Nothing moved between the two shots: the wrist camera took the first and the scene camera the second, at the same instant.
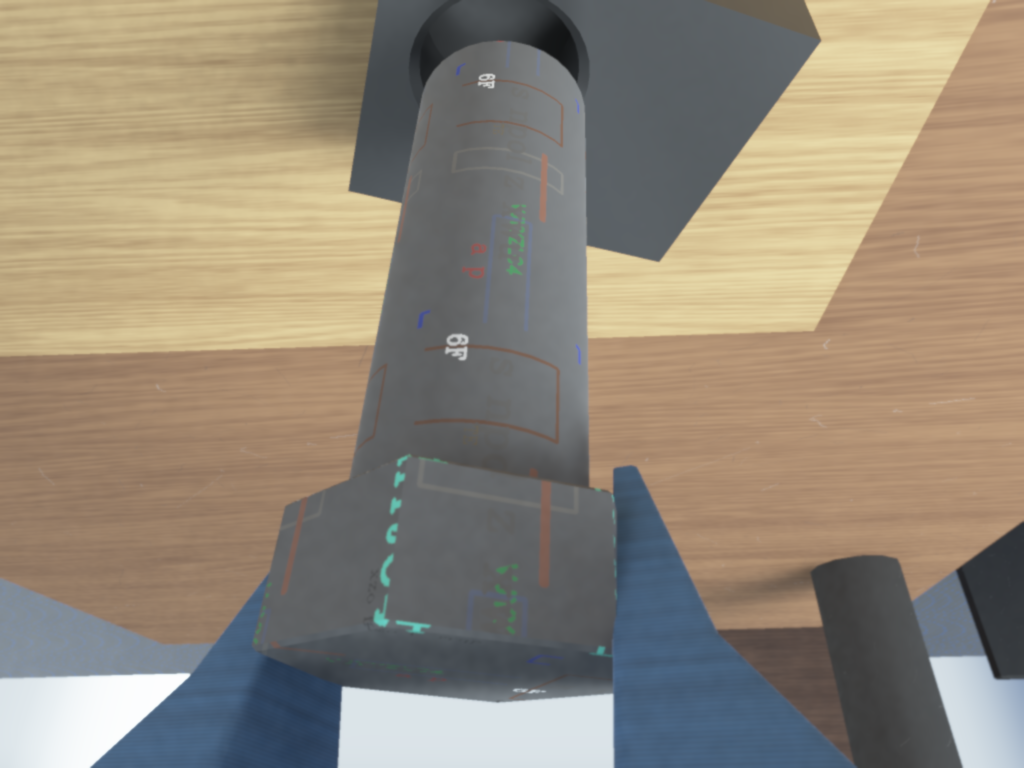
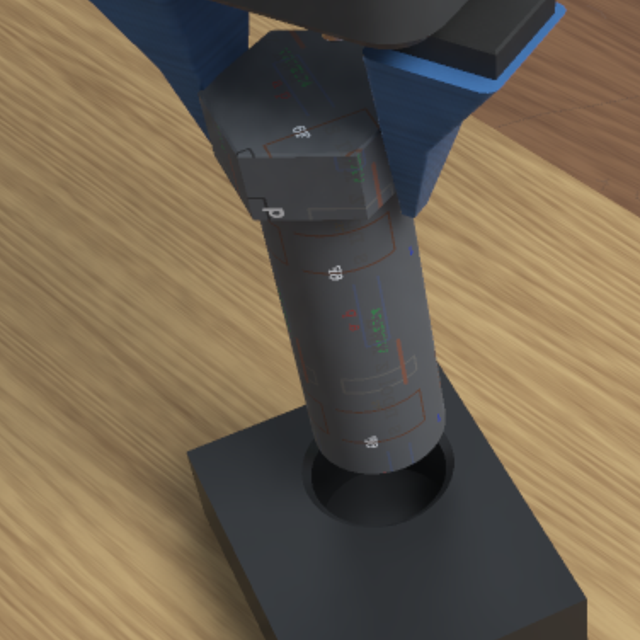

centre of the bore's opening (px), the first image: (499, 78)
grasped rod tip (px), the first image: (502, 118)
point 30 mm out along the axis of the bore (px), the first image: (498, 179)
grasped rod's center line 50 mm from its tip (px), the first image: (484, 331)
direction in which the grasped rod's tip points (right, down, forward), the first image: [0.05, -0.84, 0.54]
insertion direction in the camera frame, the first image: [0.00, -0.84, 0.54]
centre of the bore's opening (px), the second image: (378, 465)
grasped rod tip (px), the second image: (379, 422)
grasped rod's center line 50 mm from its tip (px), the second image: (347, 268)
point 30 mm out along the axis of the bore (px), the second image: (364, 385)
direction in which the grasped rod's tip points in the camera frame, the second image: [0.05, 0.66, 0.75]
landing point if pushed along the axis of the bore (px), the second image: (385, 462)
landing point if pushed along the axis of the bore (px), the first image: (502, 69)
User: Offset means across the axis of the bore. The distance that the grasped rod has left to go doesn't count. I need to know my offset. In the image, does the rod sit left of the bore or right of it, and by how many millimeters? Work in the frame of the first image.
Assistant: Right of it, 0.7 mm
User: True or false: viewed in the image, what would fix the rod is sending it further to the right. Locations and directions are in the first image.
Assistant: False
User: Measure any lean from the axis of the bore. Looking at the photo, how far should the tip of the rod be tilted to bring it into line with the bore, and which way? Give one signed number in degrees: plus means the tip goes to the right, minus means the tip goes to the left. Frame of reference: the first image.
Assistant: -3°
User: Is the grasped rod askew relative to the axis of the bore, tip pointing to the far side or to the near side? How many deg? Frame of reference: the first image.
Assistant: 0 degrees
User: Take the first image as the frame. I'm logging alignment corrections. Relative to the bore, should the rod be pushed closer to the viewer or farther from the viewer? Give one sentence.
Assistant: It should be pushed farther from the viewer.
